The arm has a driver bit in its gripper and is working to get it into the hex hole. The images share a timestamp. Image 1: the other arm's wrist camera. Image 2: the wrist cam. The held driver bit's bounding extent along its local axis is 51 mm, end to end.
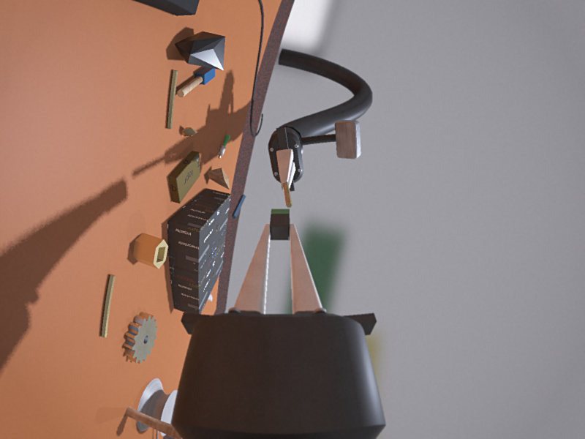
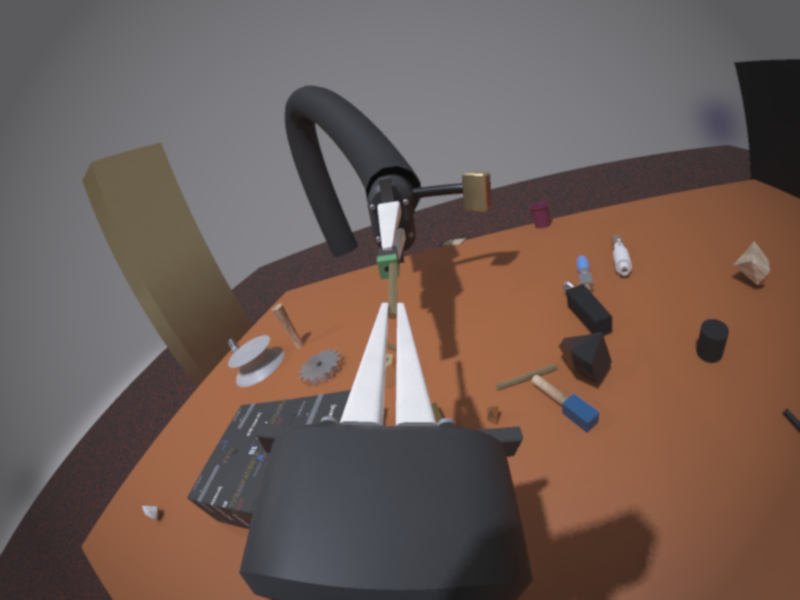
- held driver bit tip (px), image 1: (289, 205)
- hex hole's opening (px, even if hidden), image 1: (280, 216)
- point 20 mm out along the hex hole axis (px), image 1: (280, 204)
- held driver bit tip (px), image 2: (393, 265)
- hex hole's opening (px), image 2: (388, 269)
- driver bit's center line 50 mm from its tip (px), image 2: (392, 314)
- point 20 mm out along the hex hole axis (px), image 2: (387, 284)
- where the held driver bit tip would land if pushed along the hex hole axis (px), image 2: (393, 259)
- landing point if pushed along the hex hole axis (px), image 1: (289, 211)

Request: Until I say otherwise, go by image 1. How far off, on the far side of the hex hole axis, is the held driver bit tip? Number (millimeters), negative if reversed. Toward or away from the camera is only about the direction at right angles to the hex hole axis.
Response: -4.6

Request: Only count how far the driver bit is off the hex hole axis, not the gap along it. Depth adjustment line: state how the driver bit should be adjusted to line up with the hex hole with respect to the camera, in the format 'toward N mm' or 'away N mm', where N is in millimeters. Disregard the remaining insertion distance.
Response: away 4.6 mm

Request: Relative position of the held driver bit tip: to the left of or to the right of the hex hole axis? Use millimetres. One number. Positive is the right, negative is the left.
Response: 7.2

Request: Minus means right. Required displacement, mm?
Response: 7.2 mm

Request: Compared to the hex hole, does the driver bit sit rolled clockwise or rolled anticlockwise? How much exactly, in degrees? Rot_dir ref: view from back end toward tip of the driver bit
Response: Unclear from this view: probably between 6.0 deg clockwise and 27.0 deg anticlockwise. I'd look again from closer, or from another side.

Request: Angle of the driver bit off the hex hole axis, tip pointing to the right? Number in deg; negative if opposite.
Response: 3.4

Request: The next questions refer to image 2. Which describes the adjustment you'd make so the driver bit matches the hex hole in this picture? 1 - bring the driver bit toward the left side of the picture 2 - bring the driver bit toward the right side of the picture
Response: 1
